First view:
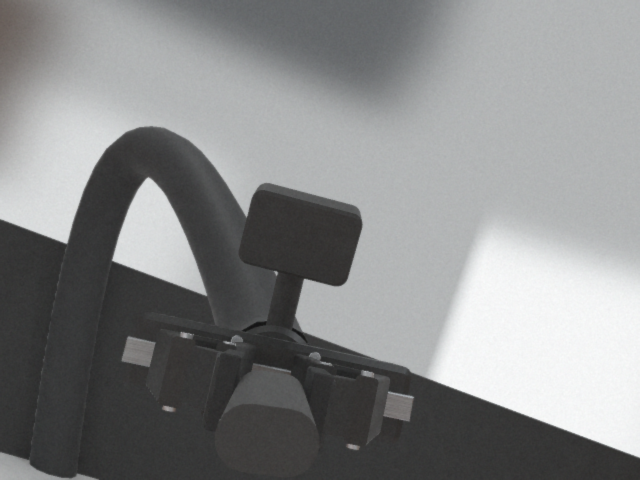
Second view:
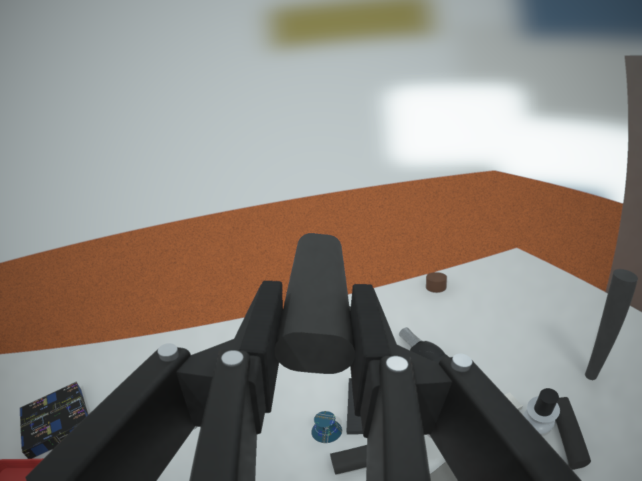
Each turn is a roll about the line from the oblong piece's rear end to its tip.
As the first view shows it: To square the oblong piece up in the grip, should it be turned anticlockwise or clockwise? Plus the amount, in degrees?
4° clockwise

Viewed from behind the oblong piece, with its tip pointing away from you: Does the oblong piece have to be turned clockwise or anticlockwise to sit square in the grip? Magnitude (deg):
4° anticlockwise

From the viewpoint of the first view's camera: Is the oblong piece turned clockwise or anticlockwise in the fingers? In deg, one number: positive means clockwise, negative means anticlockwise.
-4

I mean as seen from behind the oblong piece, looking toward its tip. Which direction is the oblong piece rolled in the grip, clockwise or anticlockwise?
clockwise
